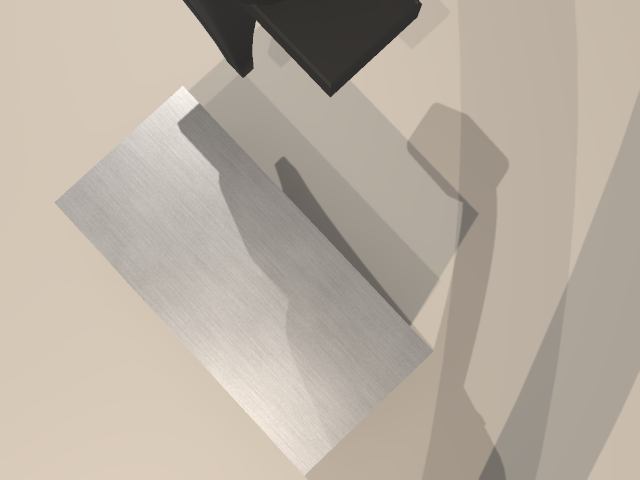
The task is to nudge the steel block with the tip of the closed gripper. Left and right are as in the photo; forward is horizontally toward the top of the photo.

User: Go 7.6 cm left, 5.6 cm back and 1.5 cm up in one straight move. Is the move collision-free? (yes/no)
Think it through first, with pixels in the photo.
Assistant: Path of the gripper's tip: (240, 66) to (27, 199)
Height above the table: 5.2 cm to 6.7 cm
After 2.1 cm, a finger hits the steel block at (186, 91).
Answer: no
